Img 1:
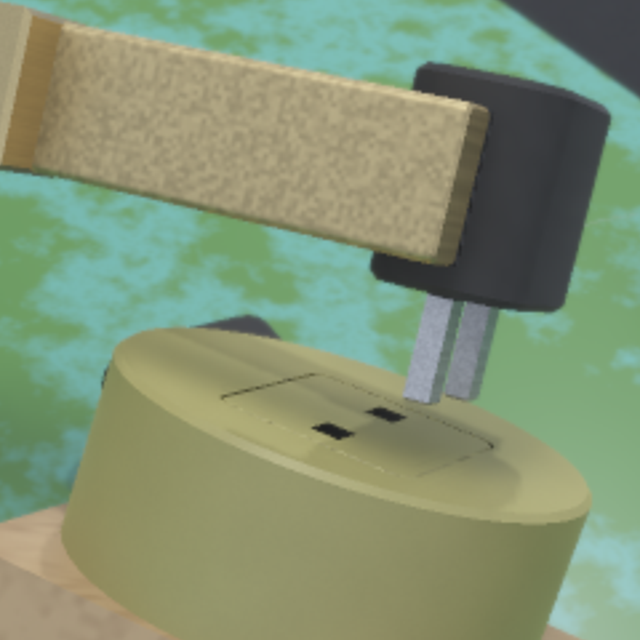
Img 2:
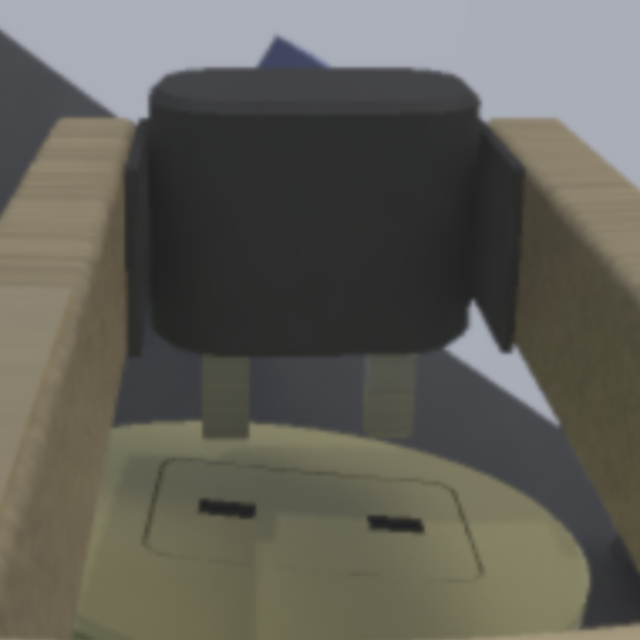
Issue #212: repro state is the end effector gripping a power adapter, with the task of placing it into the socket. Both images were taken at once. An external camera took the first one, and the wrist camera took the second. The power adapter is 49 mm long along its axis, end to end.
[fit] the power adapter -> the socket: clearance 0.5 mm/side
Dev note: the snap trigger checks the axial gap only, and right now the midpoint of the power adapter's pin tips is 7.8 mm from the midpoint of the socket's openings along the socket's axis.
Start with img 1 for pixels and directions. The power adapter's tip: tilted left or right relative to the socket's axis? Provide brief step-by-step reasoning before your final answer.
Tip at (440, 400)
30 mm back along its center line: (488, 208)
If it were straight, that would be at (505, 214)
The difference has a component of 17.8 px left
At about 6.74 px/mm, that's 17.8 / 6.74 = 2.6 mm
Its back end leans asin(2.6 / 30) = 5° that way, so its tip points right
=> right
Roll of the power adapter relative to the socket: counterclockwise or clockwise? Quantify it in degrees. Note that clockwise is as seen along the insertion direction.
3° counterclockwise
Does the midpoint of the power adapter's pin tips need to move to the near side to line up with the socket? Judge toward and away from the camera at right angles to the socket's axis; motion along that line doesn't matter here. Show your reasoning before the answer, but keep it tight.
Img 1: tip at (440, 400), socket at (360, 422)
Img 2: tip at (306, 434), socket at (311, 517)
Let g be the gap along the axis, d the offset away from img 1's camera, and s the offset to the right in img 1
s ≈ 10.6 mm
In img 1 it looks 7.0 mm out along the axis: 0.97 g + 0.24 d = 7.0
In img 2 it looks -2.2 mm across the axis (right is positive): -0.93 d - 0.38 s = -2.2
Solving: g = 7.7 mm, d = -2.0 mm
=> no
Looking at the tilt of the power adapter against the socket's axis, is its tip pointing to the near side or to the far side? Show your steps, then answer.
If it were straight, the power adapter would be seen about 77° from end-on
It's seen about 85° from end-on
Its back end leans 85 - 77 = 8° to the far side, so its tip points to the near side
=> near side
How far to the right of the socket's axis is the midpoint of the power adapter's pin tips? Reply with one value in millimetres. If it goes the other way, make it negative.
10.6
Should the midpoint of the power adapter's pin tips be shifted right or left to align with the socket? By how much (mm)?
10.6 mm left
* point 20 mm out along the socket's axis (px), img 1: (400, 302)
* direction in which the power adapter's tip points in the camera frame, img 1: [-0.21, 0.97, 0.15]
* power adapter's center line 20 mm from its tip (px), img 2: (310, 299)
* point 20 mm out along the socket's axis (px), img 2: (331, 373)
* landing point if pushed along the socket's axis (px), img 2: (299, 486)
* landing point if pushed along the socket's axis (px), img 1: (424, 447)
